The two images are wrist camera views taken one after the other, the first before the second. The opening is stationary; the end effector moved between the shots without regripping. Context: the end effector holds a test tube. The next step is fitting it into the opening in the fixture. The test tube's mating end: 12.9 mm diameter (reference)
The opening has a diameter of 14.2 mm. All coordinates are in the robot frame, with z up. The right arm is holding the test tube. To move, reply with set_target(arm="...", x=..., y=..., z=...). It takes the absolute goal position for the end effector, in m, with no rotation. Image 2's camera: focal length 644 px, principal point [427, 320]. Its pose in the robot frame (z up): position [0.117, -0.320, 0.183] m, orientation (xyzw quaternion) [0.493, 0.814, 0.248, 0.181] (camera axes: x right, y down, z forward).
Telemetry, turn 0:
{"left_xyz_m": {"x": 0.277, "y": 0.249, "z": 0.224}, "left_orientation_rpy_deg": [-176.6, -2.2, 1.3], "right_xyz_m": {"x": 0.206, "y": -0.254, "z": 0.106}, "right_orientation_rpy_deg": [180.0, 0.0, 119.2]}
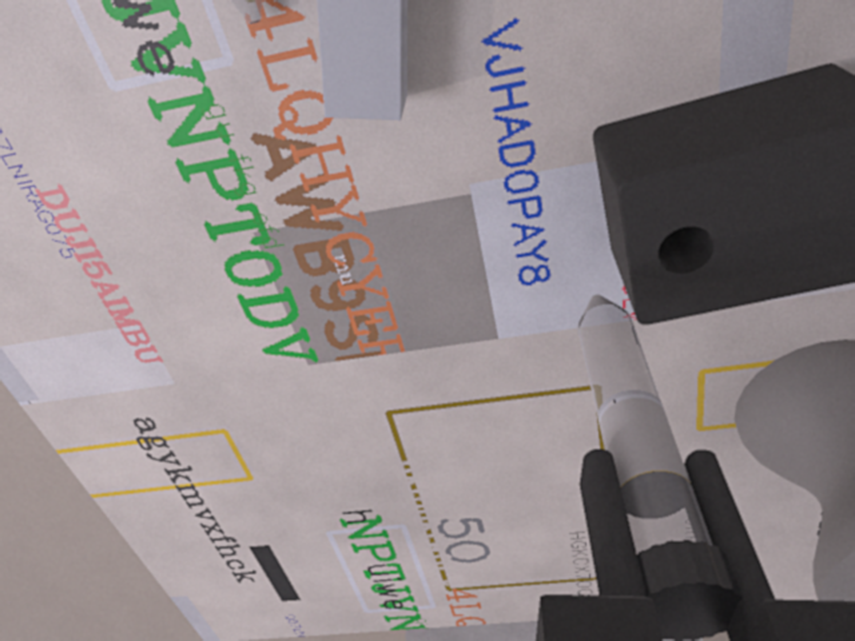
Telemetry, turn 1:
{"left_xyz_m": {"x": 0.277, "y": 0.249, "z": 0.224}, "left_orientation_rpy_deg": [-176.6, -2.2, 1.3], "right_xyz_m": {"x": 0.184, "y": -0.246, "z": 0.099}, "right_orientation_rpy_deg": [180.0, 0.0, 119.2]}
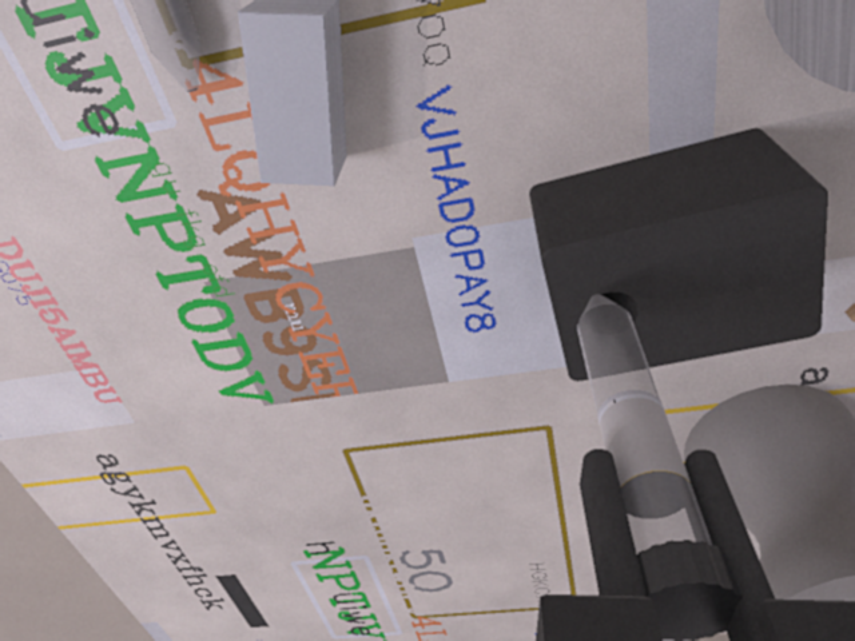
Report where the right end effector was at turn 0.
{"x": 0.206, "y": -0.254, "z": 0.106}
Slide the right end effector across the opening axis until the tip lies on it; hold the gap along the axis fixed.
set_target(arm="right", x=0.188, y=-0.238, z=0.099)
